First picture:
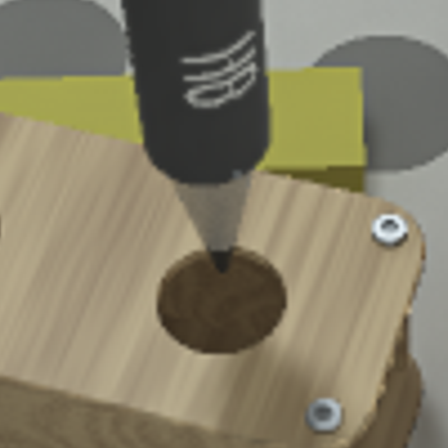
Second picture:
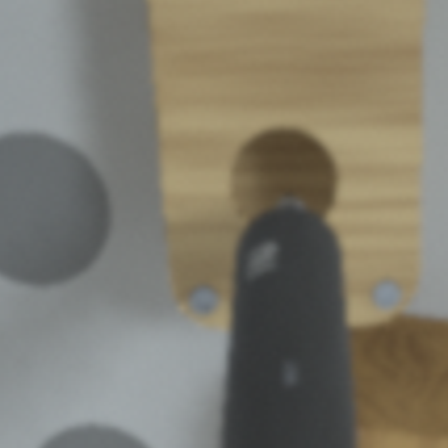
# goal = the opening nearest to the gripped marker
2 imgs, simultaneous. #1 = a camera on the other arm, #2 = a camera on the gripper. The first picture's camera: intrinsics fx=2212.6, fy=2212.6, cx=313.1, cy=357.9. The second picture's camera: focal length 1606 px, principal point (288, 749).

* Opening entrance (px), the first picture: (221, 299)
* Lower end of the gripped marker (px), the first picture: (223, 268)
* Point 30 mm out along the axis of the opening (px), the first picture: (204, 158)
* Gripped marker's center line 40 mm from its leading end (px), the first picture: (199, 66)
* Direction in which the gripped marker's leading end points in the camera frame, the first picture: [0.03, 0.53, 0.84]
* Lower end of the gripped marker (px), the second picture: (288, 198)
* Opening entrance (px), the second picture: (283, 183)
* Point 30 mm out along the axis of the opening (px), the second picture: (283, 248)
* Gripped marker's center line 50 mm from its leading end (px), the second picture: (288, 320)
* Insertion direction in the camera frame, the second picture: [0.00, -0.59, 0.81]
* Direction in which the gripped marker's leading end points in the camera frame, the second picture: [0.00, -0.59, 0.81]
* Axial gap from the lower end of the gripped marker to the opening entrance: 6 mm
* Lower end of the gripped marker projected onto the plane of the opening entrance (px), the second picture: (288, 185)
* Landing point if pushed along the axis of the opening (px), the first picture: (226, 295)
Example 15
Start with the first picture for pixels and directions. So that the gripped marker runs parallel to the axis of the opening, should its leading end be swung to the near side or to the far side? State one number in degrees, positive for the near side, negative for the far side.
0
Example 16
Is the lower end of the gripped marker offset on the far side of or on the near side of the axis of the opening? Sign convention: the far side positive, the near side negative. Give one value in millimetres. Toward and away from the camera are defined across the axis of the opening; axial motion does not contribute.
+1
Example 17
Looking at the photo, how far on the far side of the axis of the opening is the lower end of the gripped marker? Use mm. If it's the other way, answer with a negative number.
+1
